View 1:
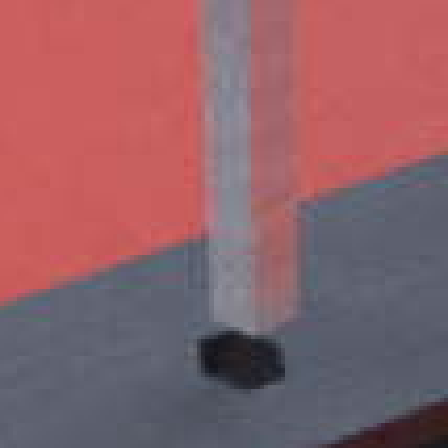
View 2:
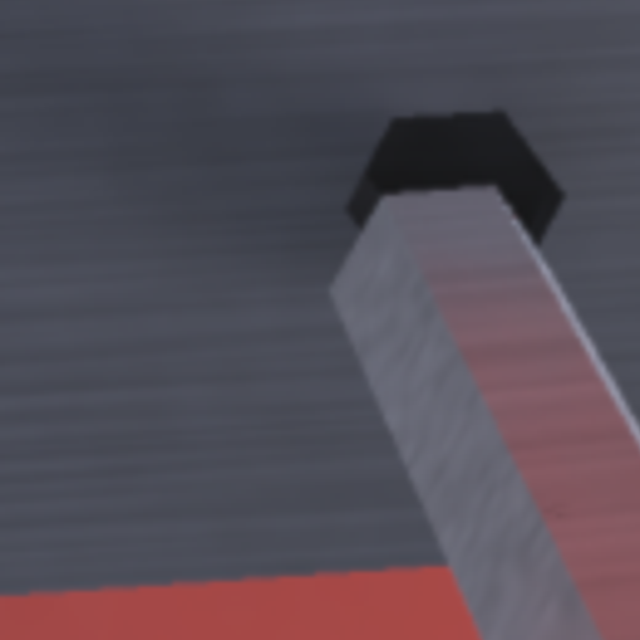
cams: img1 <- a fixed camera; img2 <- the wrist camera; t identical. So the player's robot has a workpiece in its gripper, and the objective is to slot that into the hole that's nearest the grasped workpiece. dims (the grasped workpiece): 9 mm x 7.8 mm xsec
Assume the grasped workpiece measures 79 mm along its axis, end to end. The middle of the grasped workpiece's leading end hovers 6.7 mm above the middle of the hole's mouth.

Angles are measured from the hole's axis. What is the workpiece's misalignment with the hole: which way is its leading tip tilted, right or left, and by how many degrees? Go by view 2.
Left, 13 degrees

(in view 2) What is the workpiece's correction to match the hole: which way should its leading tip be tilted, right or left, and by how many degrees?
Right, 13 degrees

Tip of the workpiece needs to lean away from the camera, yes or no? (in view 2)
No

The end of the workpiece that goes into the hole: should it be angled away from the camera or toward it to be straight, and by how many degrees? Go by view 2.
Toward the camera, 3°

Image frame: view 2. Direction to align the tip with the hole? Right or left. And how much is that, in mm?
0 mm

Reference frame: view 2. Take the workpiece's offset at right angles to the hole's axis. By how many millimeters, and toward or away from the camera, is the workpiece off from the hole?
1 mm away from the camera.
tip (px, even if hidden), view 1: (253, 303)
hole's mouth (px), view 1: (241, 359)
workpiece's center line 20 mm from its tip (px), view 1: (250, 159)
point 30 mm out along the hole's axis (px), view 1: (301, 115)
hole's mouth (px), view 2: (455, 202)
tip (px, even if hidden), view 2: (437, 275)
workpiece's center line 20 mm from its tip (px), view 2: (534, 467)
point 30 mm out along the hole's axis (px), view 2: (406, 509)
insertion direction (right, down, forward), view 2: [-0.08, -0.29, 0.95]
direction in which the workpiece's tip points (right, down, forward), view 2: [-0.32, -0.27, 0.91]
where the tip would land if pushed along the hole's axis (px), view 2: (447, 215)
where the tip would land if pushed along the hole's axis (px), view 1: (240, 354)

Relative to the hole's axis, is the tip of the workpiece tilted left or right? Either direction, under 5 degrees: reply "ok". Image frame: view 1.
right

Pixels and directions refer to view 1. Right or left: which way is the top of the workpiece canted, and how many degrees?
Left, 9 degrees
